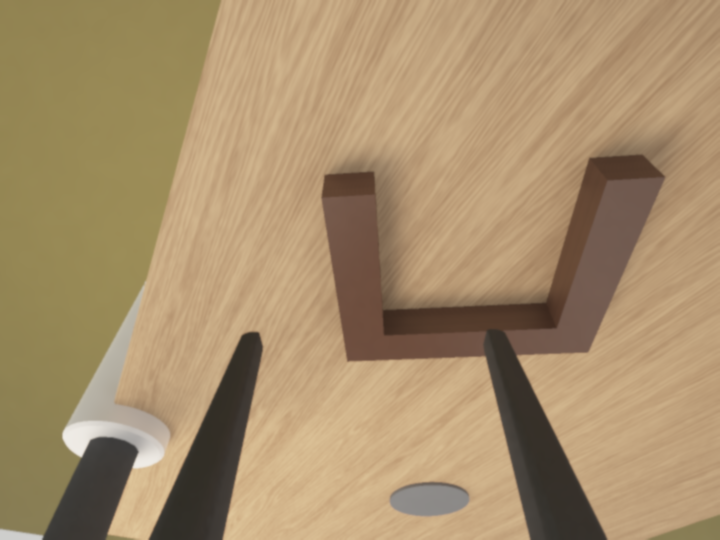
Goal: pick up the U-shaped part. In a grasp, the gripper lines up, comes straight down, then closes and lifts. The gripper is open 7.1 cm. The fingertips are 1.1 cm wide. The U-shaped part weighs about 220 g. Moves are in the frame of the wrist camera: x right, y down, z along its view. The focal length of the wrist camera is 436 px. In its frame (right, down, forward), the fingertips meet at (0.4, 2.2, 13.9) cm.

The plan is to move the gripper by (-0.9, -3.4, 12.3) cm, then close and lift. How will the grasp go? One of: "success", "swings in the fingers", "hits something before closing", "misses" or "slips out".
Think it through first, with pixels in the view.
Open fingertips: (292, 250) and (410, 248)
Their height above the table: 0.8 cm
Way in: clear.
The fingers overlap it by 1.5 cm from their tips.
Width at the pads: 2.7 cm
Once gripped, the pads press on it head-on.
Weight: about 220 g
Center of mass: (469, 292), 8.0 cm horizontally from the middle of where it's gripped
The pads can hold that.
Answer: success
